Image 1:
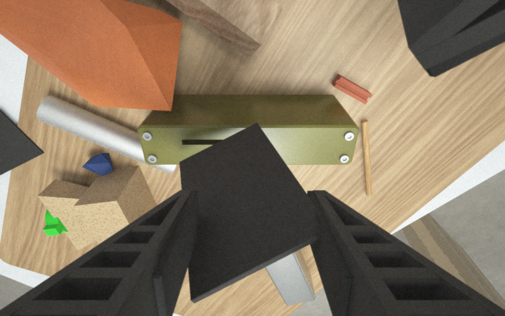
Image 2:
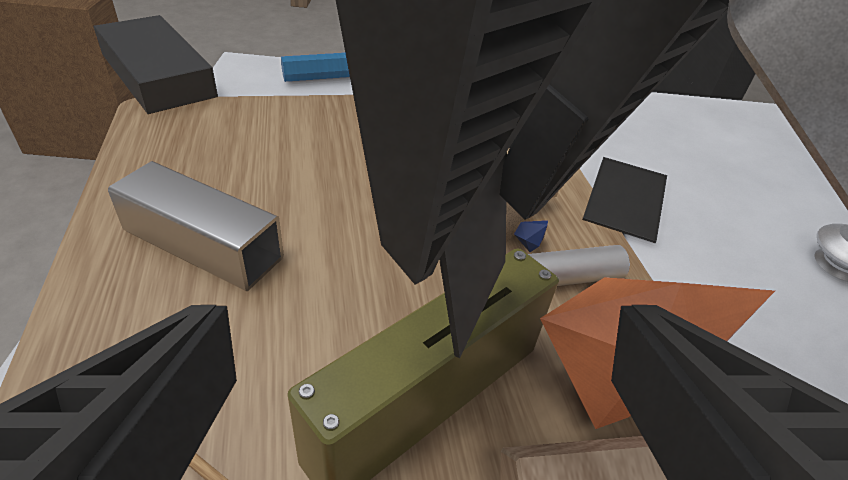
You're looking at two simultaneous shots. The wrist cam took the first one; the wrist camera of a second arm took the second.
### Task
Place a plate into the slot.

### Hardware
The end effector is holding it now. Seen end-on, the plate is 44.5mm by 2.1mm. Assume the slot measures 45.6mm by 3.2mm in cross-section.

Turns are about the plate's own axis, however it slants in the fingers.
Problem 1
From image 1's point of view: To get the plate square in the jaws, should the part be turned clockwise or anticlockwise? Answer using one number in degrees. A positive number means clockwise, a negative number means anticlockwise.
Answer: 22
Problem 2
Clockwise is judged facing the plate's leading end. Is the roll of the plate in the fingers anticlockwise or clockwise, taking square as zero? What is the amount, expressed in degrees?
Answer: Clockwise, 22°
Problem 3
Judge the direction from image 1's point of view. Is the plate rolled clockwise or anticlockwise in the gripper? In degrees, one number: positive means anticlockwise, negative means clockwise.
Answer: 22
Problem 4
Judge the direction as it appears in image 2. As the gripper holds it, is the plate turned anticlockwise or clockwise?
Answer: Anticlockwise
